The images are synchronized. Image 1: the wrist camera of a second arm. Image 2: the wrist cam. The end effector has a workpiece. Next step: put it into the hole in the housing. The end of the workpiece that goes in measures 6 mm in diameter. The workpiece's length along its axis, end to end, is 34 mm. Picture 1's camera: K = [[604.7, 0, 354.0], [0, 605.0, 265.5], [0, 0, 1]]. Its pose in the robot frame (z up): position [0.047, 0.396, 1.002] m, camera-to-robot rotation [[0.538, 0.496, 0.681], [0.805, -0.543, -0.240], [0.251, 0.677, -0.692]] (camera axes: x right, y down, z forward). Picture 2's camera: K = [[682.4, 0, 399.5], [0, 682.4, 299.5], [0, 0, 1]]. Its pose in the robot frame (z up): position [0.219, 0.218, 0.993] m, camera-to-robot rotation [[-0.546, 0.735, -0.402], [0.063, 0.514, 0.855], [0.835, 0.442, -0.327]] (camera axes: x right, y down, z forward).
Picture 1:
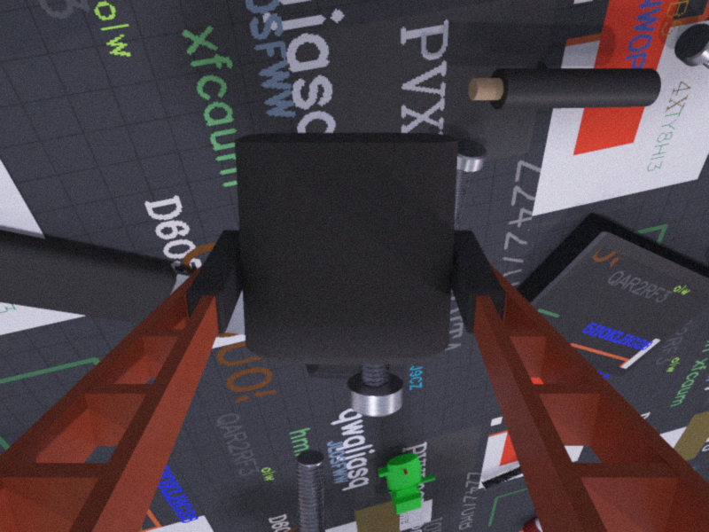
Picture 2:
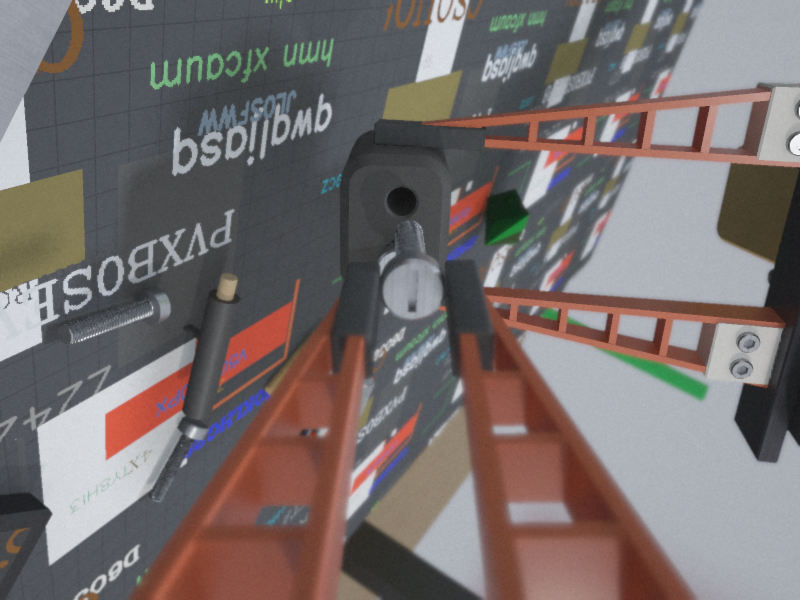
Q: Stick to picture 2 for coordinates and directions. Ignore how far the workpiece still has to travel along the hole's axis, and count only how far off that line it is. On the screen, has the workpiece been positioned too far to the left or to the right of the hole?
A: It has been positioned too far to the right.

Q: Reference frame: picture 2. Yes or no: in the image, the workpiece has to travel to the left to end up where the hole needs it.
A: Yes

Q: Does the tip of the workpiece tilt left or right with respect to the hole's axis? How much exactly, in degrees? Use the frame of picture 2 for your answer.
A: left, 1°
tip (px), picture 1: (310, 457)
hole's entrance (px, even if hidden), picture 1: (307, 342)
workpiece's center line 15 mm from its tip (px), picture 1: (311, 519)
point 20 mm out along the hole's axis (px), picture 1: (309, 432)
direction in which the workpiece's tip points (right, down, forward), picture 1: [0.00, -0.97, -0.25]
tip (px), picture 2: (409, 232)
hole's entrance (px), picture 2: (401, 202)
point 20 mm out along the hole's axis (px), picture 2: (400, 225)
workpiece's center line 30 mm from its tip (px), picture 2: (412, 283)
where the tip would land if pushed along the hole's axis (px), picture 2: (408, 203)
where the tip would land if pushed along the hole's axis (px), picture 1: (308, 346)
